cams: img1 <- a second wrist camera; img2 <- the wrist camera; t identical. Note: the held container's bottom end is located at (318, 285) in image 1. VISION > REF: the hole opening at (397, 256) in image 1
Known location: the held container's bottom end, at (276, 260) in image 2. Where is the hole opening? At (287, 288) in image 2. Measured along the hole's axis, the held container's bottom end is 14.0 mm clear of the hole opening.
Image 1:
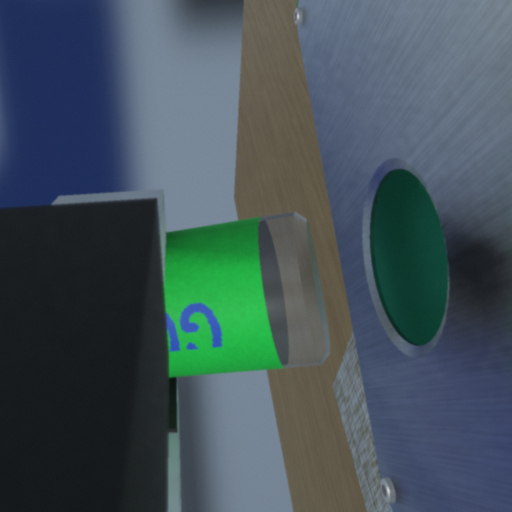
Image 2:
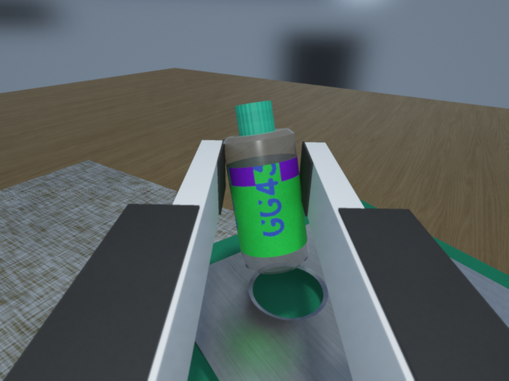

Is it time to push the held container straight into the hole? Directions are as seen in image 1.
Not yet. Tilt the held container's tail end 4° up in the image and 17° toward the camera, pivoting on its leading end. Move the held container 4 mm up in the image and 5 mm toward the camera. Then guide it straight in.
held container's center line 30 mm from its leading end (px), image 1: (173, 302)
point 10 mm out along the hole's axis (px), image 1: (344, 259)
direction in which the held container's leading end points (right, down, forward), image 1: [0.94, -0.17, -0.30]
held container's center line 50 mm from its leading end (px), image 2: (259, 150)
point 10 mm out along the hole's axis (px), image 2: (289, 271)
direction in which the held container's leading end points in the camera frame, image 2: [0.15, 0.96, 0.22]
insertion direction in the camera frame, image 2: [-0.02, 0.88, 0.47]
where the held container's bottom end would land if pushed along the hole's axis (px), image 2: (274, 283)
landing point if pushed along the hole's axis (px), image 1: (390, 280)
